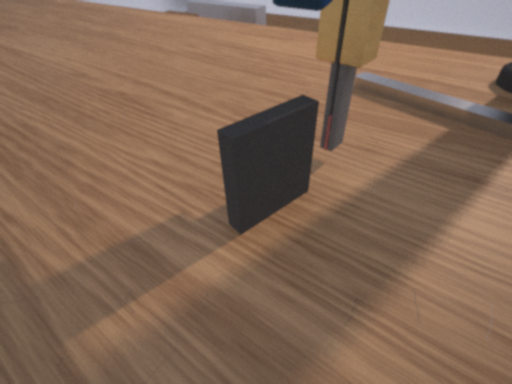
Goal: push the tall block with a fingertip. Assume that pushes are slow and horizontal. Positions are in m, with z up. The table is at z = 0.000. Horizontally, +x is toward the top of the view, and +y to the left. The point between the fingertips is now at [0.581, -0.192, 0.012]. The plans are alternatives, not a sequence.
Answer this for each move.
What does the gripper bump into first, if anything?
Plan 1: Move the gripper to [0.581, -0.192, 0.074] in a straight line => Nothing
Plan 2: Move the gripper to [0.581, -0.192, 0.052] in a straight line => Nothing
